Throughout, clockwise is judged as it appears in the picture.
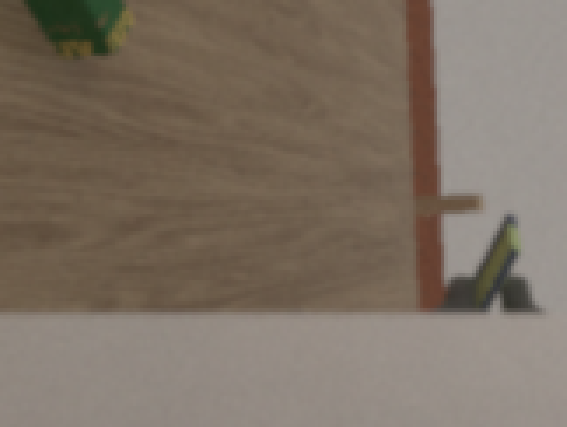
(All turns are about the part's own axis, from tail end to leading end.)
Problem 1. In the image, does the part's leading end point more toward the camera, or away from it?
away
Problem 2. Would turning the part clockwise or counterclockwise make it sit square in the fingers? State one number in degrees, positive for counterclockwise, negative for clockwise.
27.4
